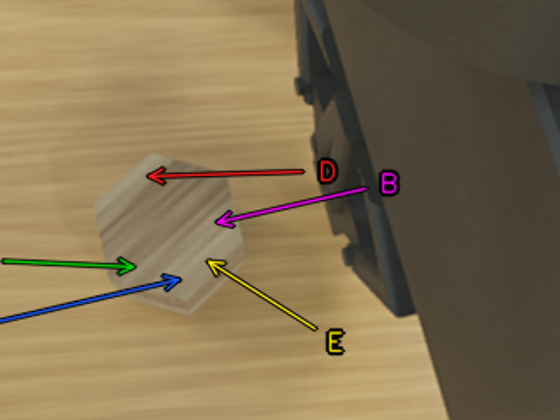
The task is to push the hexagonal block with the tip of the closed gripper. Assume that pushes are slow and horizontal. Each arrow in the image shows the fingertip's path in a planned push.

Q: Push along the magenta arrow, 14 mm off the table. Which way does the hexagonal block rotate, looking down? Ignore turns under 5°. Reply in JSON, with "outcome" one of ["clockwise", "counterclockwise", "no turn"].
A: {"outcome": "no turn"}
